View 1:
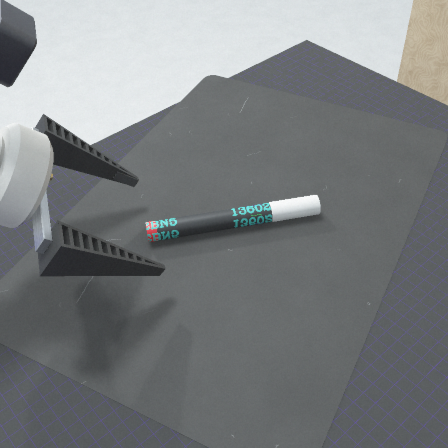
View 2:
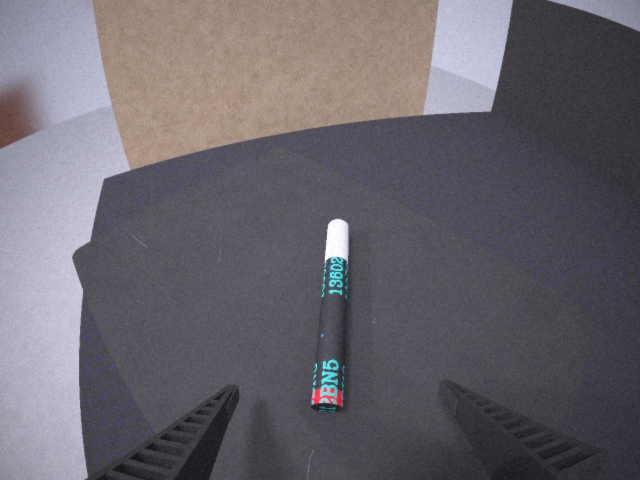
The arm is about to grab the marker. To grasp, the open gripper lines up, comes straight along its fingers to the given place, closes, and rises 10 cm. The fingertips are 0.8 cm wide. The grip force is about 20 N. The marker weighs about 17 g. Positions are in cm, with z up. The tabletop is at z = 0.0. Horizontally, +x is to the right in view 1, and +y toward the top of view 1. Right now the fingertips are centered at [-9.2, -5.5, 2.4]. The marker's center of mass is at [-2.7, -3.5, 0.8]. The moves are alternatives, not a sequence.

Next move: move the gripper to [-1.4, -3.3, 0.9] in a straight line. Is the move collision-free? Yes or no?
Yes

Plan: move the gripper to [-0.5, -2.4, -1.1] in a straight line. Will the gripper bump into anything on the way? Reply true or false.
true

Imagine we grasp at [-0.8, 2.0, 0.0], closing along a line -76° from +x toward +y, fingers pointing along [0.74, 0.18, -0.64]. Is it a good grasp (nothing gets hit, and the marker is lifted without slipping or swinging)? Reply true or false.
false

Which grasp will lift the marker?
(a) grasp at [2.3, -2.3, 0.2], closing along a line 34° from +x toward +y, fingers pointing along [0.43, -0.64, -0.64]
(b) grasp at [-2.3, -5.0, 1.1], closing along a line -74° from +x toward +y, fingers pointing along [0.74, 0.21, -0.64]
(b)

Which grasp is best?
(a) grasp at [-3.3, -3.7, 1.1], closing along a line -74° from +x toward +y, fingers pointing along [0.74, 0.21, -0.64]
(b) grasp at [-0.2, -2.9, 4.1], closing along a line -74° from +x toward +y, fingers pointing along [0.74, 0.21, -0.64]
(a)

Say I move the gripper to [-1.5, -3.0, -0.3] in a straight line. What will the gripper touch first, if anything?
The table

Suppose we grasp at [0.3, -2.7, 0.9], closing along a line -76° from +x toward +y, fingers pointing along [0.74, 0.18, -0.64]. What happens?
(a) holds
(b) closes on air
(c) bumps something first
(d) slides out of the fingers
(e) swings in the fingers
a

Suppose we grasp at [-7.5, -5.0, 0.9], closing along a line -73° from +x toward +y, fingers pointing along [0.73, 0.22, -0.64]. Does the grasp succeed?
Yes.

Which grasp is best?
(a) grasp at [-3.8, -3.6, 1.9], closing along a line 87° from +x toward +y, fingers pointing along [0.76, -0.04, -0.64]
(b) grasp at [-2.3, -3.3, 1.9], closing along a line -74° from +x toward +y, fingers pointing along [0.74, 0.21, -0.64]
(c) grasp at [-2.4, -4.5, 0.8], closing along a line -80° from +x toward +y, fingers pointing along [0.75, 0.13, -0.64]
(c)

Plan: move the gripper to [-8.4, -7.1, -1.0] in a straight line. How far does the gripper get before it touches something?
About 2.4 cm
